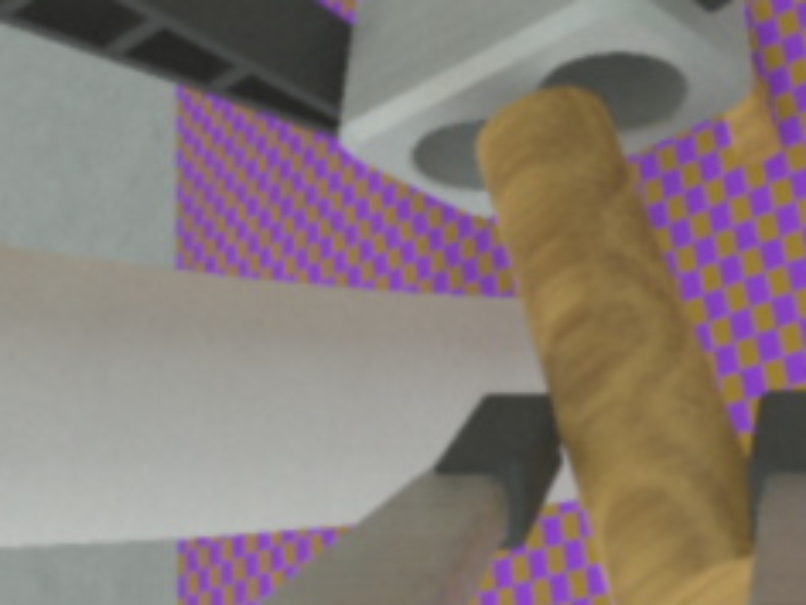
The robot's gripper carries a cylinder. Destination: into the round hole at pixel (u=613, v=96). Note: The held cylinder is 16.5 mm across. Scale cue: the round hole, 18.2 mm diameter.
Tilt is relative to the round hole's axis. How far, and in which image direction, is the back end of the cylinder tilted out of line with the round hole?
16° to the right
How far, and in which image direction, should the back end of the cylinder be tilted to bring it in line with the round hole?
16° to the left
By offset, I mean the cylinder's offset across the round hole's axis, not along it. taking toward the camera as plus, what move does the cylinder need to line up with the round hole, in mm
+3 mm
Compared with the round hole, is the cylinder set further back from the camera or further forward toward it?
Further back
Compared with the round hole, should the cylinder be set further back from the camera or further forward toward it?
Further forward
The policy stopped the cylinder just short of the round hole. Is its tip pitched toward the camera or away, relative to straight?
Its tip is pitched away from the camera.
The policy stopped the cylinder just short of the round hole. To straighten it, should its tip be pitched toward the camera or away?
Its tip should be pitched toward the camera.
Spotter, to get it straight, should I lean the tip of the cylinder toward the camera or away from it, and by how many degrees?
Toward the camera, 8°
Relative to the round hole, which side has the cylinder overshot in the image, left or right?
Left
